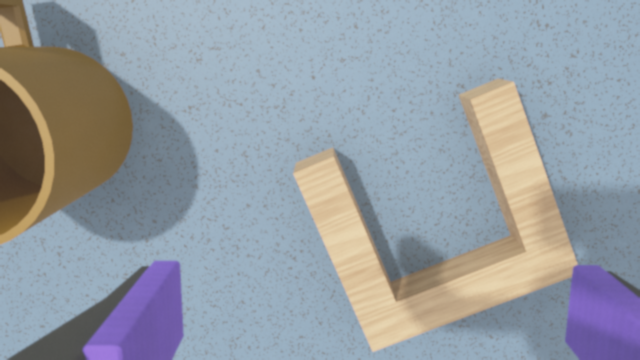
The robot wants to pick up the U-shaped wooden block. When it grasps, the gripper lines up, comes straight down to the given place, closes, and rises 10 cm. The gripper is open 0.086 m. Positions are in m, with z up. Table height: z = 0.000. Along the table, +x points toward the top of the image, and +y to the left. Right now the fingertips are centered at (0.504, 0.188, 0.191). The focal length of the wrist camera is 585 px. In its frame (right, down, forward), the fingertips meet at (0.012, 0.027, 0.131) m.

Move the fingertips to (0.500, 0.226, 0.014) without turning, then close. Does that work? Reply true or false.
false

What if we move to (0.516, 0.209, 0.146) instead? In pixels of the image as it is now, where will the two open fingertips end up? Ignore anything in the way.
(147, 195) and (440, 198)

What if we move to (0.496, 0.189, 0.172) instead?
(198, 294) and (532, 298)

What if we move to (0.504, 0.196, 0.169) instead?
(174, 263) and (505, 267)

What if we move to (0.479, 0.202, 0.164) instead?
(161, 339) and (471, 343)
